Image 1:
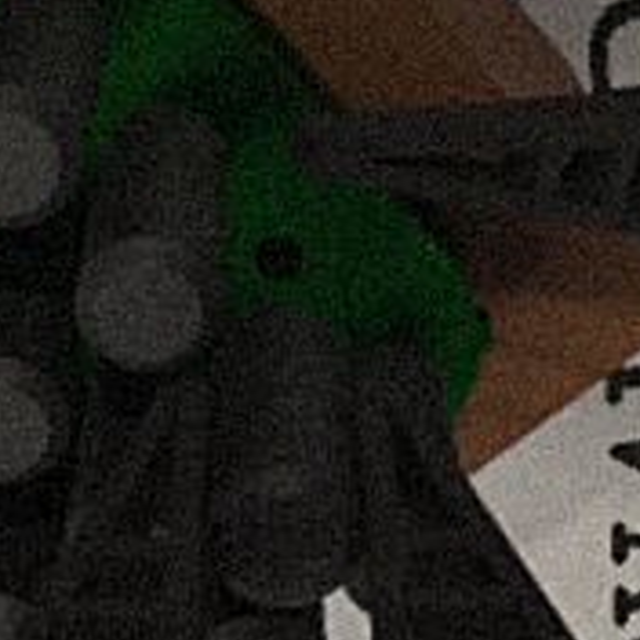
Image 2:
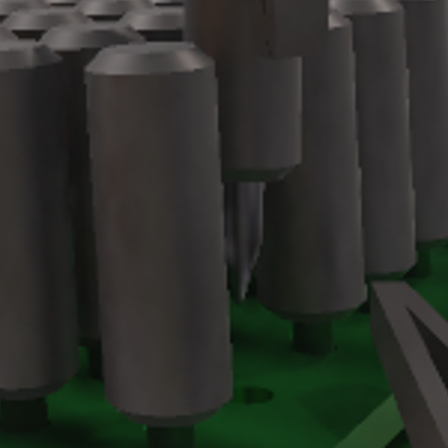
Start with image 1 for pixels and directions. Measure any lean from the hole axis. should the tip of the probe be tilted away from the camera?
no

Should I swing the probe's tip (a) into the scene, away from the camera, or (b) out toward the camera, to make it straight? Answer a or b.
b

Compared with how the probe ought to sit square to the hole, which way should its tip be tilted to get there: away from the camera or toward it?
Toward it

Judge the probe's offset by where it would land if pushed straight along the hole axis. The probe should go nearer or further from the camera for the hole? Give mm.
Nearer, 0.7 mm.

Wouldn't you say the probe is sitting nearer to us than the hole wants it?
No
